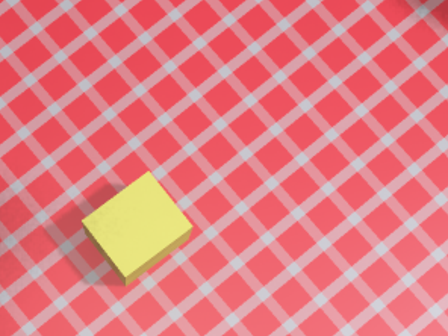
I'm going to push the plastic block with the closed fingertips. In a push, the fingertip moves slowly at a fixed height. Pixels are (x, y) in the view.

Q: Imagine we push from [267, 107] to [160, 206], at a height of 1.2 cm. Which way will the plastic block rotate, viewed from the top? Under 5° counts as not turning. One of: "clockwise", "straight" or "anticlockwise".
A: straight
